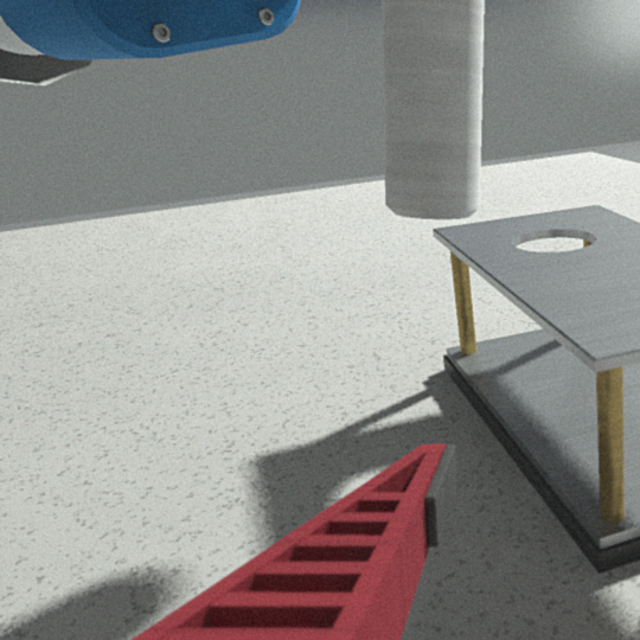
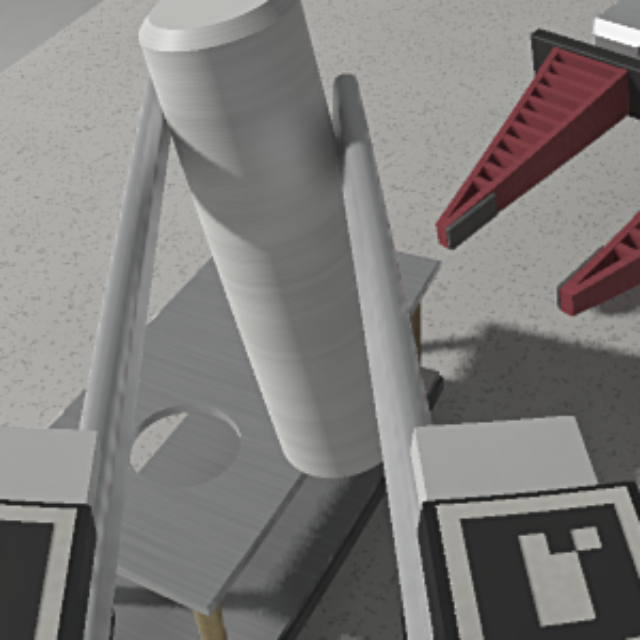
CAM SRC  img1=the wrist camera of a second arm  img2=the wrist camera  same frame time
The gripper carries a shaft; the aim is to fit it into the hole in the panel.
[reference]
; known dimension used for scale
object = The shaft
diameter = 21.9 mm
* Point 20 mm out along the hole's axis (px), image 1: [550, 163]
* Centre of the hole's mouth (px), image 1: [554, 240]
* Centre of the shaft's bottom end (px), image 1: [432, 214]
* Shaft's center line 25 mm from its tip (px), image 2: [314, 337]

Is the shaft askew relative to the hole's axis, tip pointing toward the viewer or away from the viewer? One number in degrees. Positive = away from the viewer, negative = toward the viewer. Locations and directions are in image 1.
-6

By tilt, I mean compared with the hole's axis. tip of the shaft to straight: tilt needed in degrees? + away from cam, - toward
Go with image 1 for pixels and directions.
+6°

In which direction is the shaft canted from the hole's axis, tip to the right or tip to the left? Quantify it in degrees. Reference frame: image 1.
6 degrees left

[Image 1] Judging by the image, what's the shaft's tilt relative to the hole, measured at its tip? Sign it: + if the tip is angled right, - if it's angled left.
-6°
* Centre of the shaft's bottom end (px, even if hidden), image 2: [344, 437]

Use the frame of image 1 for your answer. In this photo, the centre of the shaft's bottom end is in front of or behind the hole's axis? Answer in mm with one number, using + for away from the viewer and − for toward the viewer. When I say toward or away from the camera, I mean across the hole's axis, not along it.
-15.1
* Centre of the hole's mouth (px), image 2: [184, 444]
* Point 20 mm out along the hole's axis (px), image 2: [167, 372]
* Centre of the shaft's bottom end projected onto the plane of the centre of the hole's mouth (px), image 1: [438, 264]
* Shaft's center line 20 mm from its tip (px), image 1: [433, 126]

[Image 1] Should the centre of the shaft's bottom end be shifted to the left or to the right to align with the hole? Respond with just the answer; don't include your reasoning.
Right
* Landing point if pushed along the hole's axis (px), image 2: [347, 480]

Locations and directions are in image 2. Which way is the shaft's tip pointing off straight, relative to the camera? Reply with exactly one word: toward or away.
toward

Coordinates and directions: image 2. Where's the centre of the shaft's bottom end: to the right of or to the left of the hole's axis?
Right

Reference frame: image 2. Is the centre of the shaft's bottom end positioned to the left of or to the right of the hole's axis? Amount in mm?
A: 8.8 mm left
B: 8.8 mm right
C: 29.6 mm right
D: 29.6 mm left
C
